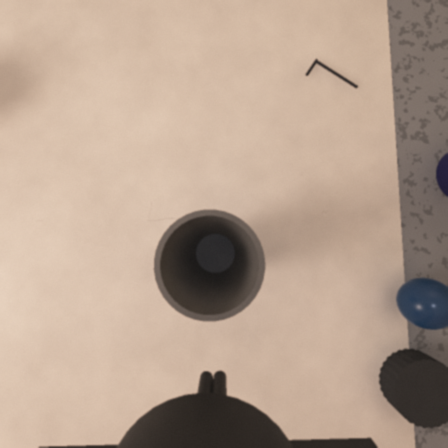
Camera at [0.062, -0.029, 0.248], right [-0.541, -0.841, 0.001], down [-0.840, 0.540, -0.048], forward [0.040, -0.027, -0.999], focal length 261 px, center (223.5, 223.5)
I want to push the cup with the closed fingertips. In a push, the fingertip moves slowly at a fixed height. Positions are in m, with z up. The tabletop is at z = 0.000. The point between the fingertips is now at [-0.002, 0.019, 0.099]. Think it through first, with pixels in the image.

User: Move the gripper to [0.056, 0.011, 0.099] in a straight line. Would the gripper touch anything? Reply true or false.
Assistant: Path of the gripper's tip: [213, 379] to [170, 283]
Height above the table: 0.099 m to 0.099 m
After 0.033 m, a finger hits the cup at [196, 318].
Answer: true
